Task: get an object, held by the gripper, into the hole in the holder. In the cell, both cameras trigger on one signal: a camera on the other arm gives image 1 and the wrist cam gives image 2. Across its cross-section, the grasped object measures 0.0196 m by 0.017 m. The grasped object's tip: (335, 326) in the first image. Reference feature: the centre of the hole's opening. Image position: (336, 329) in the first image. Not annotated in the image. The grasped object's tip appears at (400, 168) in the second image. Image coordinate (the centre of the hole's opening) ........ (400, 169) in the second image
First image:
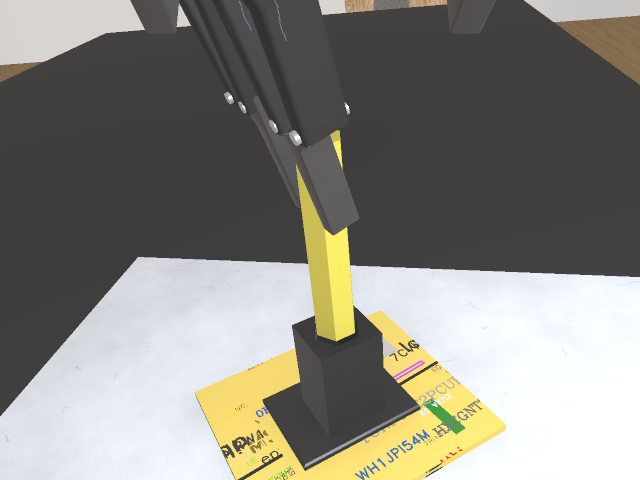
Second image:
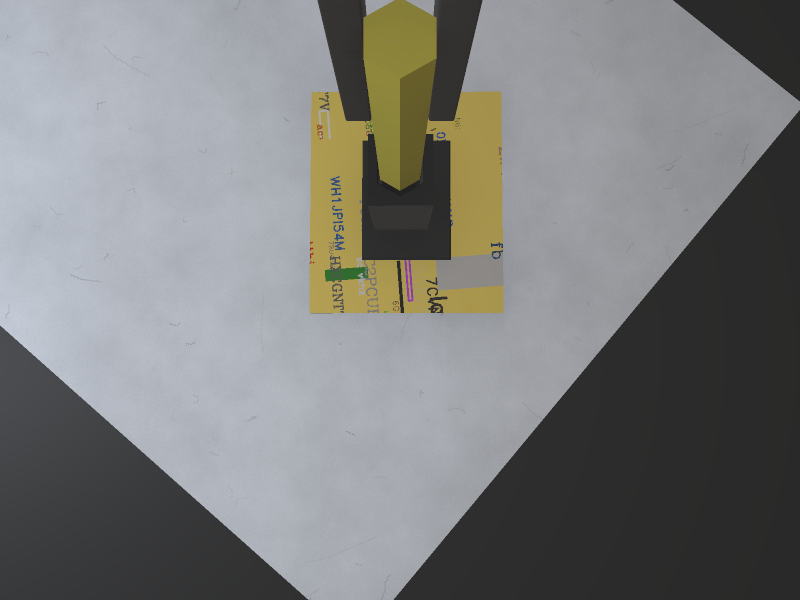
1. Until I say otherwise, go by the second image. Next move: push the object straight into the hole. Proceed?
Yes. It's lined up and straight, so guide it straight in.
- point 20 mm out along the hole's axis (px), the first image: (332, 294)
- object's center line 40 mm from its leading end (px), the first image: (328, 253)
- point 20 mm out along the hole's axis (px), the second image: (400, 152)
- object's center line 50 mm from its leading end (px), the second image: (400, 116)
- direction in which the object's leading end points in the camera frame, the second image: [0.00, 0.05, 1.00]
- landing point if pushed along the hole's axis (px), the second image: (400, 169)
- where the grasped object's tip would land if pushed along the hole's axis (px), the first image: (336, 329)
